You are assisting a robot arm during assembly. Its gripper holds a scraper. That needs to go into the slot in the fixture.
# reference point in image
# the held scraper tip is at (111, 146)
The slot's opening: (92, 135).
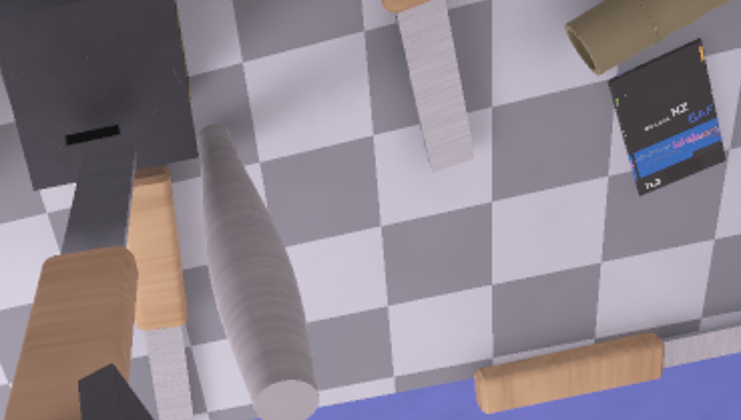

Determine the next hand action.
Swing the scraper's rear end 6° to the right, pivoting on its tip. Shift the scraper 5.4 mm to the left. Then slide it straight in.

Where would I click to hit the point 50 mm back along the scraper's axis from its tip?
(96, 230)

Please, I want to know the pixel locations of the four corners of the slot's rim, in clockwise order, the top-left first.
(64, 136), (118, 125), (120, 134), (66, 145)

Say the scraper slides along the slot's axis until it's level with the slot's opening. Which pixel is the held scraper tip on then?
(110, 133)
